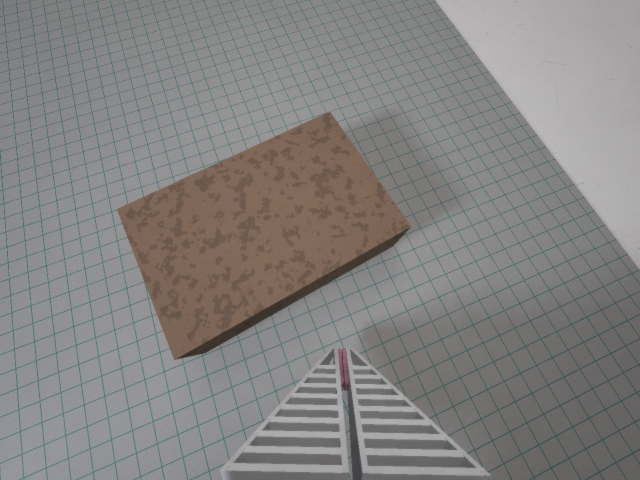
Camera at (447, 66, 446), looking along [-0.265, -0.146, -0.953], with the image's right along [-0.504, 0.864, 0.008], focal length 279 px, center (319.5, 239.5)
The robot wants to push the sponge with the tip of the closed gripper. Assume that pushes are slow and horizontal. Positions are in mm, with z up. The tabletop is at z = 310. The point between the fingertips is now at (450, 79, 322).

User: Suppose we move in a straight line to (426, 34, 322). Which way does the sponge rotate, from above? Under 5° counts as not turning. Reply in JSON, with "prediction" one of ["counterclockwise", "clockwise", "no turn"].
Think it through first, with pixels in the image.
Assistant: The push goes from (341, 352) to (281, 250).
In the image, it goes mostly up.
The center of mass is at (269, 229).
The push's line passes through the center of mass.
Pushing up, through the center of mass, slides it with almost no turn.
Answer: {"prediction": "no turn"}

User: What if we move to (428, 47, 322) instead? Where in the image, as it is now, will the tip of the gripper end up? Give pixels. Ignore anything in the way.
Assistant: (303, 267)
